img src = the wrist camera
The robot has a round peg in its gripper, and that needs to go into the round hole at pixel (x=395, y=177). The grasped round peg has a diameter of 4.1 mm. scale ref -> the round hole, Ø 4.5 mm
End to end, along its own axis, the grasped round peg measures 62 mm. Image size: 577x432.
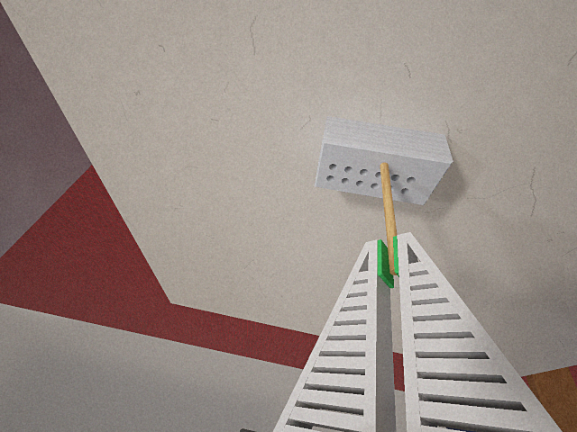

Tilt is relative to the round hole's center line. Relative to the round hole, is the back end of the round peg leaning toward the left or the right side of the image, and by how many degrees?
Toward the right side, 2 degrees
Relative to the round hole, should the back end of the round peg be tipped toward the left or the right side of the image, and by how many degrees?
Toward the left side, 2 degrees
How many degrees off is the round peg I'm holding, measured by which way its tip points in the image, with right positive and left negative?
-2°
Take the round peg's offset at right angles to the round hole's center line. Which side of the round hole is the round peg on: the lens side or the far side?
the lens side
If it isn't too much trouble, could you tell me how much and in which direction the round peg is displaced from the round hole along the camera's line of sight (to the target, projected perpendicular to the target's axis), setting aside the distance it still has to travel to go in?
9 mm toward the camera
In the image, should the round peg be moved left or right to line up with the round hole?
Right
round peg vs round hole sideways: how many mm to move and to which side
5 mm, right
